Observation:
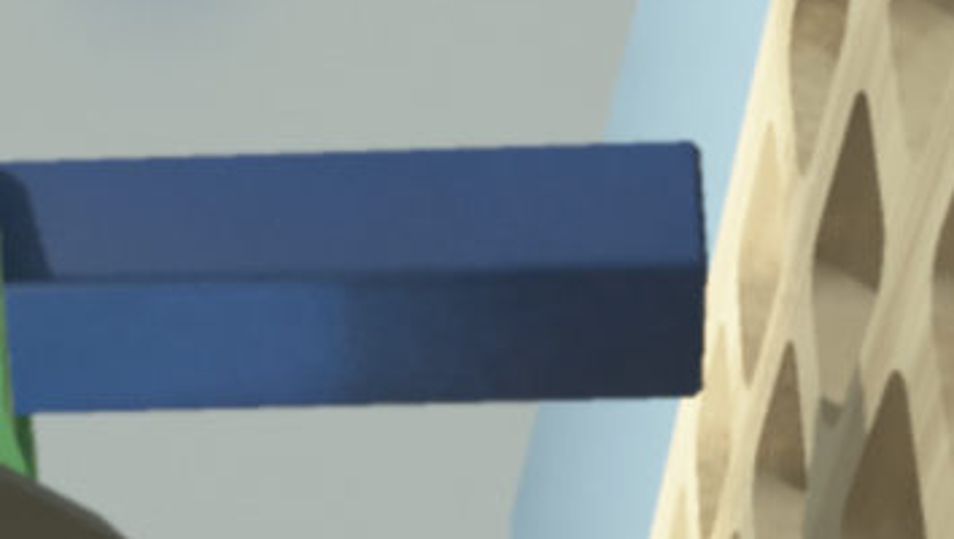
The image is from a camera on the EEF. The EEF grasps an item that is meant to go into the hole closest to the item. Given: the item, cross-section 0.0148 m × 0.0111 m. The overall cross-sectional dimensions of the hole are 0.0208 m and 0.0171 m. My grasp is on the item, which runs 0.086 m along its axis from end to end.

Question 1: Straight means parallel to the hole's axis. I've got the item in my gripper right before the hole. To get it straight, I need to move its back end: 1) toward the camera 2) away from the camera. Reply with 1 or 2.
1
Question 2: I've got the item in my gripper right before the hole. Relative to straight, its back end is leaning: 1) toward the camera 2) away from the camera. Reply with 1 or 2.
2
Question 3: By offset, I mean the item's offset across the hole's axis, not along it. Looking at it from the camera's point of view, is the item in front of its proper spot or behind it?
front
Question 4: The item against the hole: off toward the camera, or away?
toward the camera
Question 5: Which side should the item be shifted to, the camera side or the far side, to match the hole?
The far side, 3.9 mm.
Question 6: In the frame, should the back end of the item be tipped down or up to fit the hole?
up
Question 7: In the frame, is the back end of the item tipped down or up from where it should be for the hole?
down
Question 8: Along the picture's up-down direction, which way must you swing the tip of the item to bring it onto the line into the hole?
Downward
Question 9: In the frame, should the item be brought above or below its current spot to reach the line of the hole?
Above
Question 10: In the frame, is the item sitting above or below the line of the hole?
Below
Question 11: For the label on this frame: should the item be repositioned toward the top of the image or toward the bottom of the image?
Top
